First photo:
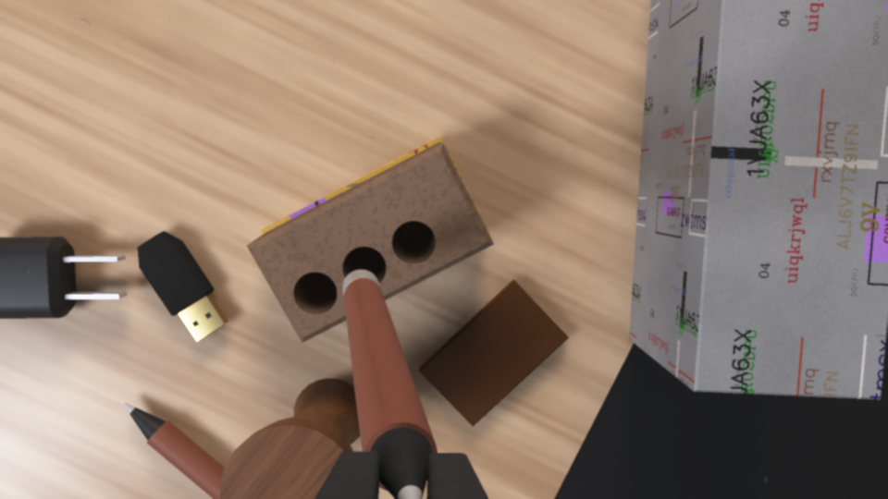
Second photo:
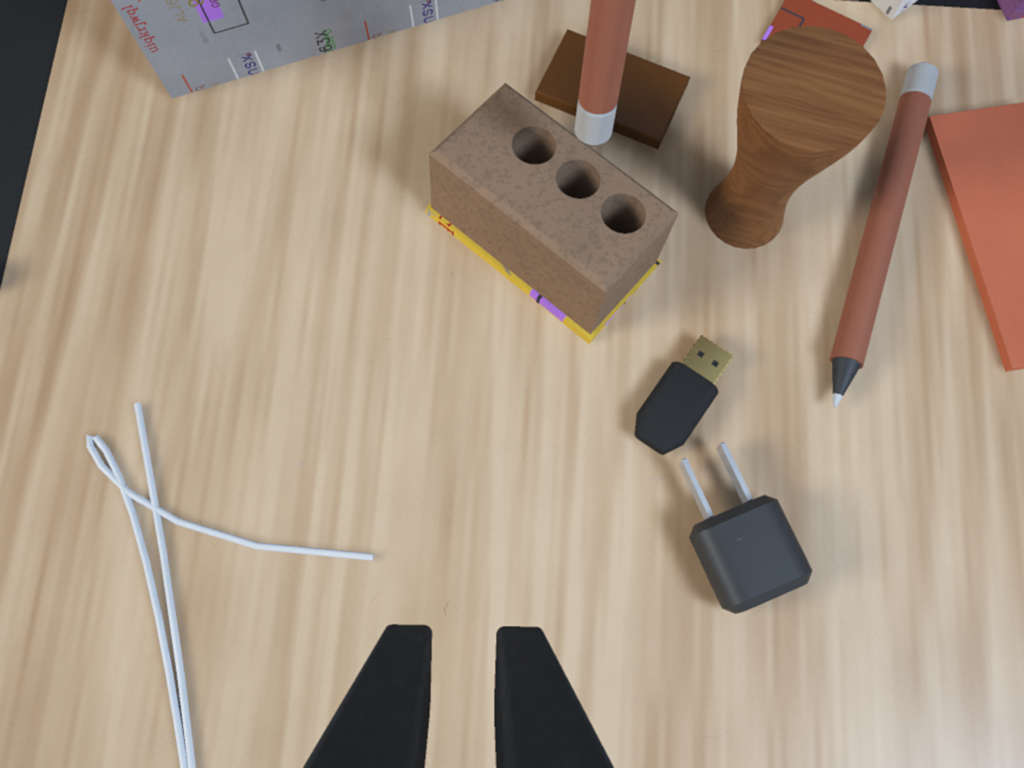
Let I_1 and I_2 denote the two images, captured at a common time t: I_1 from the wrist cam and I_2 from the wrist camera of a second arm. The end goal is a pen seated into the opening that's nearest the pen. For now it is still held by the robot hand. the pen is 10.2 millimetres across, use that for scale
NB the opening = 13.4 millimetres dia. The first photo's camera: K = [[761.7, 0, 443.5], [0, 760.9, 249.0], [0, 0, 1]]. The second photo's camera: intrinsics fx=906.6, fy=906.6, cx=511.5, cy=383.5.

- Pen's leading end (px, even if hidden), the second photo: x=592, y=132
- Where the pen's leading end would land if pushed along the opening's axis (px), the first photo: x=365, y=272
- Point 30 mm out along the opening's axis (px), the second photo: x=593, y=117

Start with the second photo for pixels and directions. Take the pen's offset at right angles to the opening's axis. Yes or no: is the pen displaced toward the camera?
No

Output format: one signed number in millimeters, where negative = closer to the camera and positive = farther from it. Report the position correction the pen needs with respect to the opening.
-1.1
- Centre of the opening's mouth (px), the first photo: x=364, y=267
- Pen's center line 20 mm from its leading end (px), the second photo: x=601, y=78
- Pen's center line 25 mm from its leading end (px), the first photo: x=365, y=308
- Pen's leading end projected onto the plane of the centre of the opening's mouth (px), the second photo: x=581, y=176
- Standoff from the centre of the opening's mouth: 21.9 mm
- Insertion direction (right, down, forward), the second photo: [-0.06, 0.33, 0.94]

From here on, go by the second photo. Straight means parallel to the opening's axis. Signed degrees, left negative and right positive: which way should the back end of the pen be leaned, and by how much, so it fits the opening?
+3°

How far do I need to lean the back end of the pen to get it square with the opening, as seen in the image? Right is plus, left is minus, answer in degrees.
3°
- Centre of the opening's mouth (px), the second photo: x=578, y=179
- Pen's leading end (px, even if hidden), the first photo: x=360, y=286

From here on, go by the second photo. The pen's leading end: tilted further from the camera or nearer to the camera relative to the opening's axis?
Nearer
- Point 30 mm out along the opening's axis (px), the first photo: x=357, y=288

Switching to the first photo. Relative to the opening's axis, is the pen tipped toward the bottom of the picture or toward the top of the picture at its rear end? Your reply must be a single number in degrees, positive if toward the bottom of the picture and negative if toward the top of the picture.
0
